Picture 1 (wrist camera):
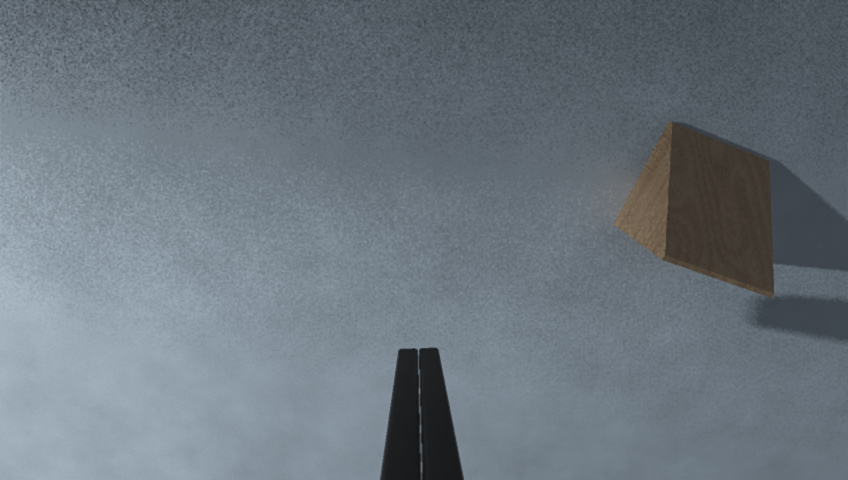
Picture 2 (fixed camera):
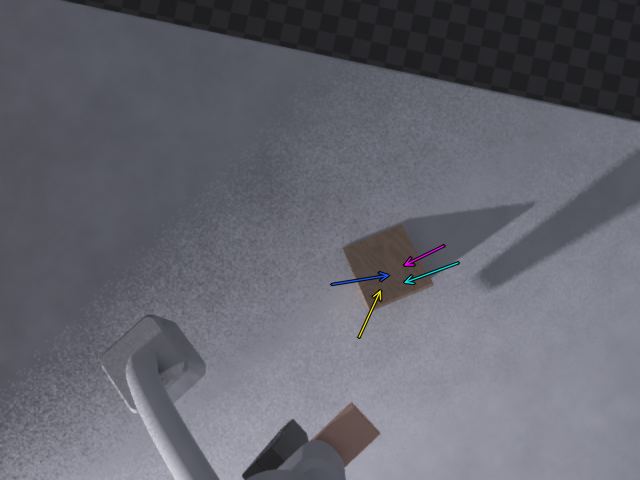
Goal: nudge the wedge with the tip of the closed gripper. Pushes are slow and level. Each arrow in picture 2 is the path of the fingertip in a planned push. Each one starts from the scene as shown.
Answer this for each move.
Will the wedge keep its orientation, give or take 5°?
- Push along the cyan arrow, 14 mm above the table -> No
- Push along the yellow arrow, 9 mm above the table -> No
